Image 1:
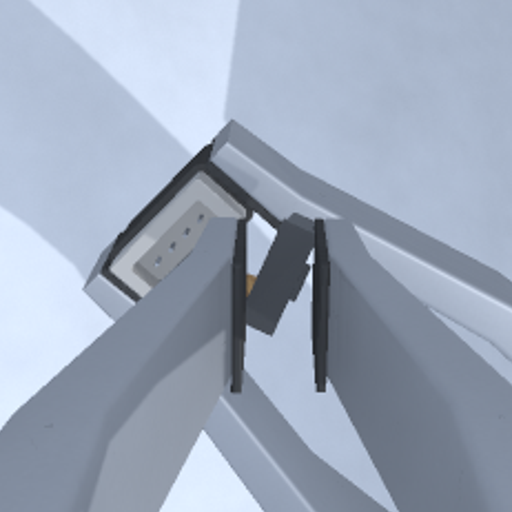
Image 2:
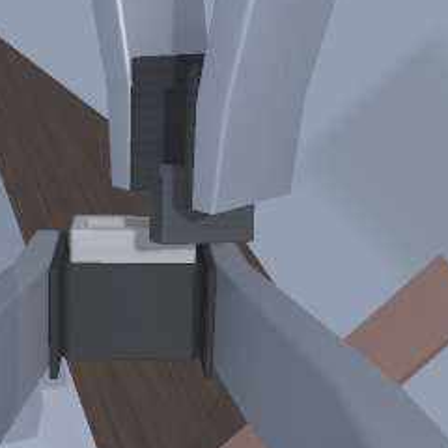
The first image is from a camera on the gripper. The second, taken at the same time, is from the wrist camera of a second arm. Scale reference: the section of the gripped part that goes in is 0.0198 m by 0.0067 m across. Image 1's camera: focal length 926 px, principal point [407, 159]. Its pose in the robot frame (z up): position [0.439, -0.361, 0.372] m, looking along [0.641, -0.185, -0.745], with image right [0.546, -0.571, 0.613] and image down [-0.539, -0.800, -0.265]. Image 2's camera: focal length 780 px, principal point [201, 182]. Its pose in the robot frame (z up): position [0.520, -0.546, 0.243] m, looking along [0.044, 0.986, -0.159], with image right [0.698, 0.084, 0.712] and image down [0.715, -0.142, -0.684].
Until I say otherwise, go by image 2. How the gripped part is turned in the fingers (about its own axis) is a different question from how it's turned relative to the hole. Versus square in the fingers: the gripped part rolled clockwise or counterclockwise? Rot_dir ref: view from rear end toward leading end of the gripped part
clockwise

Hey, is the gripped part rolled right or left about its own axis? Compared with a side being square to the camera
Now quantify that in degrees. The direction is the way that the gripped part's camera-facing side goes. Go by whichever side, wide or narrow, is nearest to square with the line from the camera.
right, 26°

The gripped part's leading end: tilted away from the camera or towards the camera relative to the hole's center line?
towards

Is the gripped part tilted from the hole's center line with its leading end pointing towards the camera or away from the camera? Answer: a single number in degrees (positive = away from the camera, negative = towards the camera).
-10

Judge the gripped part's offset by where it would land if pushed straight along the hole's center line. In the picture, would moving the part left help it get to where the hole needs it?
Yes

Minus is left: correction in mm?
-14 mm

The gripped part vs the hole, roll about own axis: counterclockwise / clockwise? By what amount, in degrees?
counterclockwise, 20°

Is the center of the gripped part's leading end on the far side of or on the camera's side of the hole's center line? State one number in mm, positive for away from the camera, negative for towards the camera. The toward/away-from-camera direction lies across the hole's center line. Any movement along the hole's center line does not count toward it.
-18

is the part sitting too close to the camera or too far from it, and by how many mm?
too close to the camera, 18 mm
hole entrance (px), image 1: [176, 245]
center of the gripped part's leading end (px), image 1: [288, 261]
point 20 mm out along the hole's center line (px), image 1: [161, 280]
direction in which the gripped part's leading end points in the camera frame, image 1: [0.01, -0.10, 0.99]
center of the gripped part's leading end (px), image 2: [201, 241]
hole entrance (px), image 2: [133, 223]
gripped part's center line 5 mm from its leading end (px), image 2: [202, 216]
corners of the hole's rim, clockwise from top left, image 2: [87, 218], [179, 219], [181, 227], [85, 226]
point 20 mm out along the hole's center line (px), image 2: [135, 131]
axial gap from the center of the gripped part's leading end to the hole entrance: 1 mm
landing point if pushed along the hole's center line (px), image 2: [201, 247]
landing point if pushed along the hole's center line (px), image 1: [288, 259]
